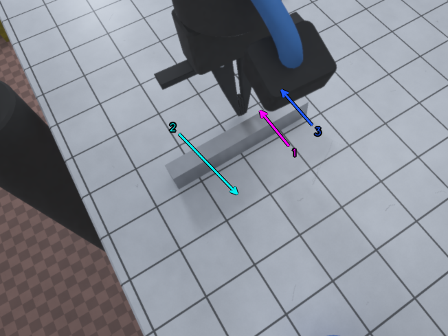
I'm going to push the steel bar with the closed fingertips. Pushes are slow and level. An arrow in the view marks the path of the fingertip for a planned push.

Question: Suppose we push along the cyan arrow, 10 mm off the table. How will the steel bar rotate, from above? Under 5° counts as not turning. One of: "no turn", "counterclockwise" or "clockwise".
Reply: counterclockwise
